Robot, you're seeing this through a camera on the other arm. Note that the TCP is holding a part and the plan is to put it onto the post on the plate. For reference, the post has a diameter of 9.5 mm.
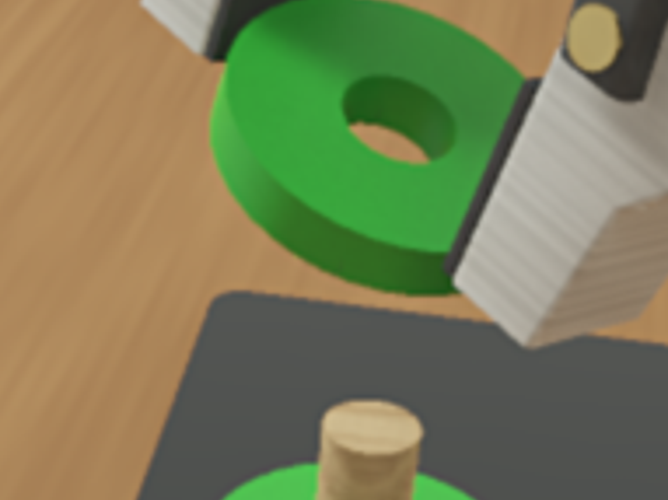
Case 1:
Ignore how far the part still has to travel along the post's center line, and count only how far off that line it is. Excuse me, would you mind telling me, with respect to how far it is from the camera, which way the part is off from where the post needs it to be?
Too far from the camera
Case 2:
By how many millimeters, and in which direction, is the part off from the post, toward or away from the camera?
2 mm away from the camera
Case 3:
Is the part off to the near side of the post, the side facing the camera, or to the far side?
far
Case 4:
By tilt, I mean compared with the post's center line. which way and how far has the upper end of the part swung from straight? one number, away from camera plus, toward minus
-17.1°
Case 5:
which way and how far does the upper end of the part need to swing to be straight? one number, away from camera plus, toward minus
+17.1°
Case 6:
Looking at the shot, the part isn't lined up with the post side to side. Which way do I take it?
Right
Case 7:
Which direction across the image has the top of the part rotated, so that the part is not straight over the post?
Right
